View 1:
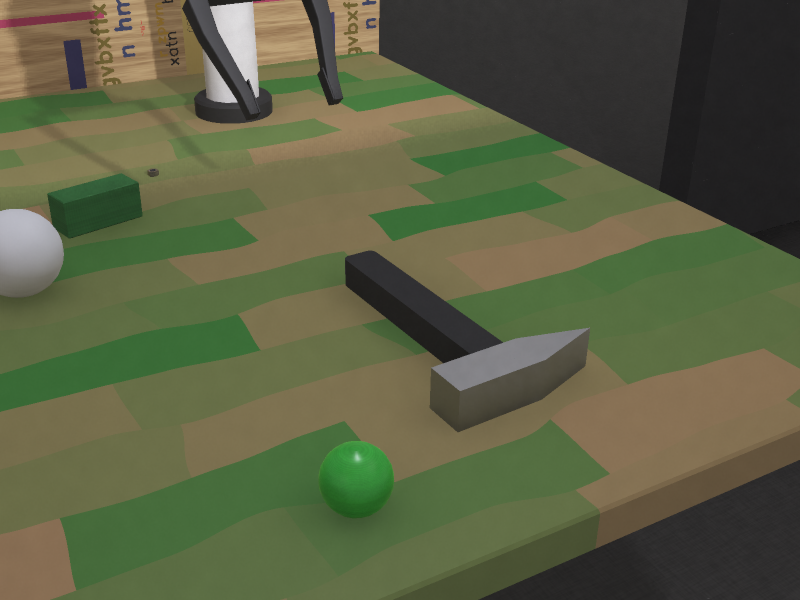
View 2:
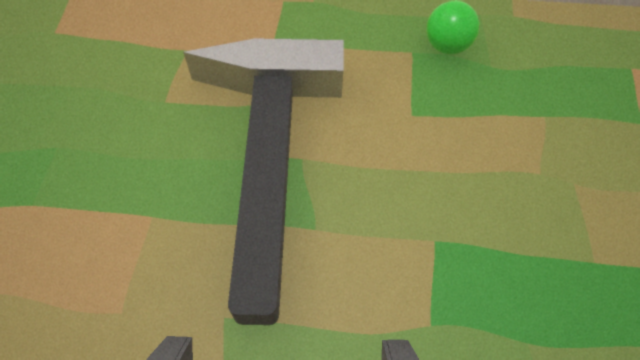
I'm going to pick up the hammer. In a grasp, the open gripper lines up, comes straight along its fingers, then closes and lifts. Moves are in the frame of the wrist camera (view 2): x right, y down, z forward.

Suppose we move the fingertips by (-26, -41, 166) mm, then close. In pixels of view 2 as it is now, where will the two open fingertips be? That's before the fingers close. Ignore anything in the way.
(218, 202) and (311, 204)

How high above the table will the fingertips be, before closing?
11 mm

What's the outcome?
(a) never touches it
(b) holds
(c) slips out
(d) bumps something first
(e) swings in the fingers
e

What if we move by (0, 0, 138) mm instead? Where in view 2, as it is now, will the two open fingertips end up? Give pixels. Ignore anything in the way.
(251, 272) and (352, 273)

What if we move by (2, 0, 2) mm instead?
(199, 349) and (386, 352)
